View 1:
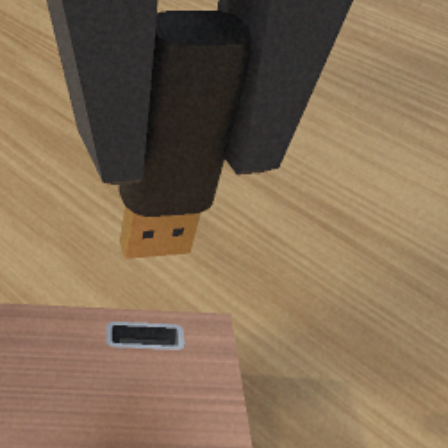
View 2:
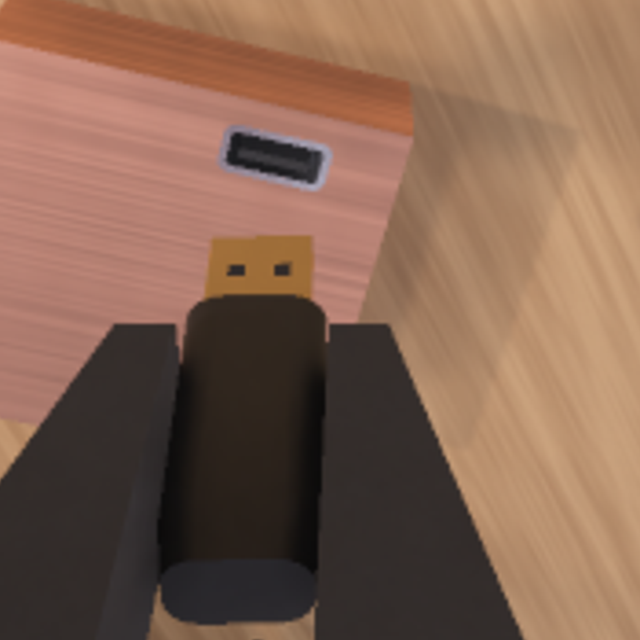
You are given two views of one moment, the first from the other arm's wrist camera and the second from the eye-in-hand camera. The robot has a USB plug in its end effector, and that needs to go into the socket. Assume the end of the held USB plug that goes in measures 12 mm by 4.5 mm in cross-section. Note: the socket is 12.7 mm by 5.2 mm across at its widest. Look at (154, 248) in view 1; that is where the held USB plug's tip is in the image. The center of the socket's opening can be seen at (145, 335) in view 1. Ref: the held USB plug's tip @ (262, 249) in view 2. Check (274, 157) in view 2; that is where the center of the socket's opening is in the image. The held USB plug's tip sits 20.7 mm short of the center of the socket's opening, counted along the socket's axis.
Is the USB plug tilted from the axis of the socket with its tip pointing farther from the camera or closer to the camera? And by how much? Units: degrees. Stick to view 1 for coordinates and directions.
Farther, 8°
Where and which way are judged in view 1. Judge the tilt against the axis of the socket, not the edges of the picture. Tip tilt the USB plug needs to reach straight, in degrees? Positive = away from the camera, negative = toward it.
-8°
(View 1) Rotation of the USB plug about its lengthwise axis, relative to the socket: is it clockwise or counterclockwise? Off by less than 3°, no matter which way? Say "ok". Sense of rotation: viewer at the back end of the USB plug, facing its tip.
Counterclockwise
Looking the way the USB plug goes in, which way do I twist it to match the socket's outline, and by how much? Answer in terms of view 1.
Clockwise, 14°
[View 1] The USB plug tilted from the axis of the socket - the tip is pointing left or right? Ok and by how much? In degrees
Left, 4°
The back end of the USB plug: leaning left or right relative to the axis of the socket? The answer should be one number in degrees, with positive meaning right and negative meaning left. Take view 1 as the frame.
+4
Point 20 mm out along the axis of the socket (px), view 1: (154, 250)
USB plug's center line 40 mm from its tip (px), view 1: (197, 44)
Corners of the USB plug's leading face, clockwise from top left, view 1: (118, 242), (183, 236), (190, 254), (124, 260)
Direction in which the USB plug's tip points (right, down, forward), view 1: [-0.12, 0.68, 0.72]
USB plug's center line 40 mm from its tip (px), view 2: (240, 564)
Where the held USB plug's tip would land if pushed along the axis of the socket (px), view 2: (274, 158)
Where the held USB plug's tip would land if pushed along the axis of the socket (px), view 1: (145, 336)
